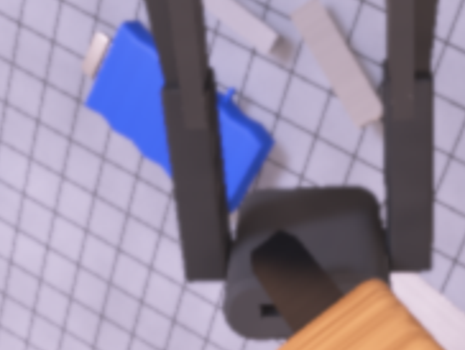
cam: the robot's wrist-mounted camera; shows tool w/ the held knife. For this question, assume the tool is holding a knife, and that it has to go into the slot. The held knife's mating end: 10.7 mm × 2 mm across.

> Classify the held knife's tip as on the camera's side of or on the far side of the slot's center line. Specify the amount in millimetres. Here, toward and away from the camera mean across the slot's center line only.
camera's side, 15 mm

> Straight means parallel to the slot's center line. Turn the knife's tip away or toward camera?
toward

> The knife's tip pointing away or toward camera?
away

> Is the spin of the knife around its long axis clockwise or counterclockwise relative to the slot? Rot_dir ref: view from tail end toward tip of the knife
counterclockwise

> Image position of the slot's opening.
[288, 309]

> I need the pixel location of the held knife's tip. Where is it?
[266, 242]

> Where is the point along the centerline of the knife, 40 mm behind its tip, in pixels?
[327, 326]

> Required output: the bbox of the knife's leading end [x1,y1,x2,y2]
[249, 229, 282, 255]

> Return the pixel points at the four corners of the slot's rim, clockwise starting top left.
[259, 304], [317, 301], [317, 314], [260, 317]

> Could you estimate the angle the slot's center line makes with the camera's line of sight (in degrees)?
25 degrees

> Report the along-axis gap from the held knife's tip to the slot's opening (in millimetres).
2 mm

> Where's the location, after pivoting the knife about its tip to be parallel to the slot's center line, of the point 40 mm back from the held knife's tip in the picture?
[257, 333]

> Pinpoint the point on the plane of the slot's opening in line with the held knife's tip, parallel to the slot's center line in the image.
[266, 239]

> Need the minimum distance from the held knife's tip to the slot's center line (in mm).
16 mm
